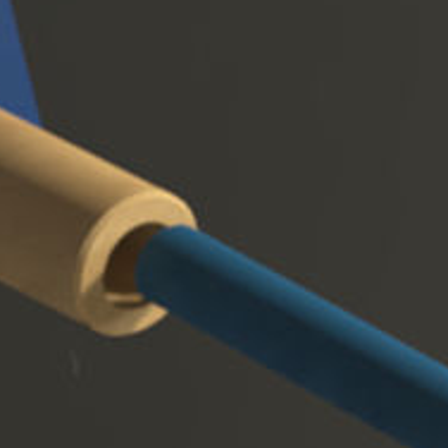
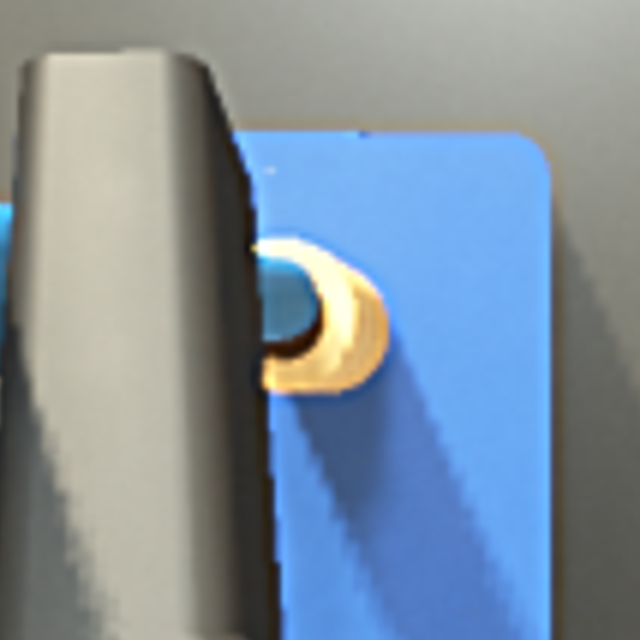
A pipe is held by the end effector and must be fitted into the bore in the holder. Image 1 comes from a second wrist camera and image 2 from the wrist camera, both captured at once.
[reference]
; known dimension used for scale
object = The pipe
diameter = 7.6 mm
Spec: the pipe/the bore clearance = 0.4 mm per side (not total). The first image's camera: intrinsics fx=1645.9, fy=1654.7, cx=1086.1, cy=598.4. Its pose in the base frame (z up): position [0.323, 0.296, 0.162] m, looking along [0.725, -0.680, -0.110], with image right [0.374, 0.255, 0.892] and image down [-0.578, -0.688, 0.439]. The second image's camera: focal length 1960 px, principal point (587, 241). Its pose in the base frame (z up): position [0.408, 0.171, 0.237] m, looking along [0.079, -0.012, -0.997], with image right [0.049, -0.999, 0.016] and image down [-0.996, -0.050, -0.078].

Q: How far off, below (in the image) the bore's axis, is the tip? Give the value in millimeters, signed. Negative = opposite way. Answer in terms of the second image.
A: -1.6
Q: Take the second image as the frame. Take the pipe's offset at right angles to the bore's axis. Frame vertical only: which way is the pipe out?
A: Toward the top
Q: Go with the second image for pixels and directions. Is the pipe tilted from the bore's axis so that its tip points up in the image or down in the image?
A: up
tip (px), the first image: (170, 264)
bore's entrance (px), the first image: (141, 266)
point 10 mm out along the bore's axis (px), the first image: (236, 314)
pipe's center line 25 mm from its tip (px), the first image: (399, 391)
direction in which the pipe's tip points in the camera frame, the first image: [-0.87, -0.47, 0.14]
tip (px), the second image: (278, 297)
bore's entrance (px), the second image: (281, 316)
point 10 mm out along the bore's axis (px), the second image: (264, 311)
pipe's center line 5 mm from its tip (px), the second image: (270, 297)
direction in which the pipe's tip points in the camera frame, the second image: [-0.02, 0.03, 1.00]
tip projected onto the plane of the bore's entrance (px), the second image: (280, 298)
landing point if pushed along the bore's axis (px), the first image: (155, 256)
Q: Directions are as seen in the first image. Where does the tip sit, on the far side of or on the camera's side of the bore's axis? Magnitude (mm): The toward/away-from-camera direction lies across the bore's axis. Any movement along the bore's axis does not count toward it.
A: far side, 1.0 mm
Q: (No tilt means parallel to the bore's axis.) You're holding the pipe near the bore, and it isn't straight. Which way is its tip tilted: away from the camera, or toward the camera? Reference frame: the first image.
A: away
